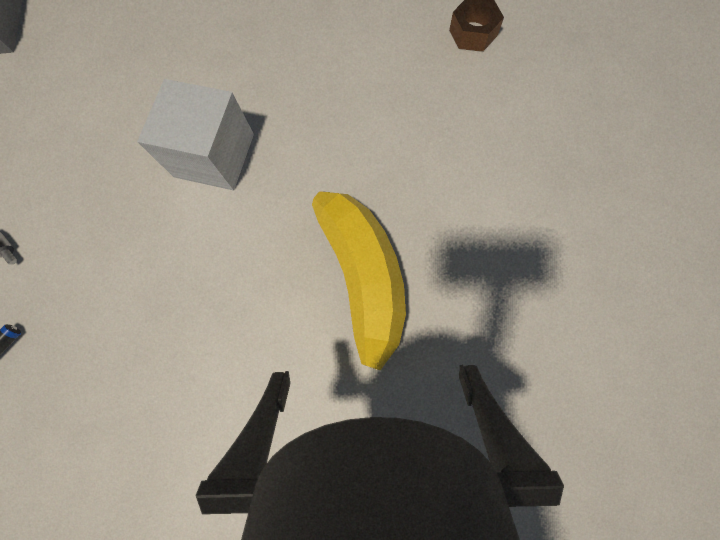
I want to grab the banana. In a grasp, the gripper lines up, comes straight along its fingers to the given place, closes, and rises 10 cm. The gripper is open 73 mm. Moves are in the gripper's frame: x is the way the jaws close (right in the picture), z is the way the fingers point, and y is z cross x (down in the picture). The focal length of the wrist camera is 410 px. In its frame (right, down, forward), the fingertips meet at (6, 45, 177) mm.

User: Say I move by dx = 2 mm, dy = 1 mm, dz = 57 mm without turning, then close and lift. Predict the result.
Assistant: The fingers miss it, and close on air.

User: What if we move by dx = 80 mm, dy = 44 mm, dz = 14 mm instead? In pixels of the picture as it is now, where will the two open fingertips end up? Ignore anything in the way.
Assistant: (463, 422) and (610, 418)

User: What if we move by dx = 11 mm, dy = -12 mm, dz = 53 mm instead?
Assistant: (322, 293) and (459, 287)

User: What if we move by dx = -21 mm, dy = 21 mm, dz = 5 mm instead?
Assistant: (252, 406) and (408, 401)

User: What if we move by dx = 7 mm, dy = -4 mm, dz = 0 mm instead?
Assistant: (305, 368) and (477, 362)
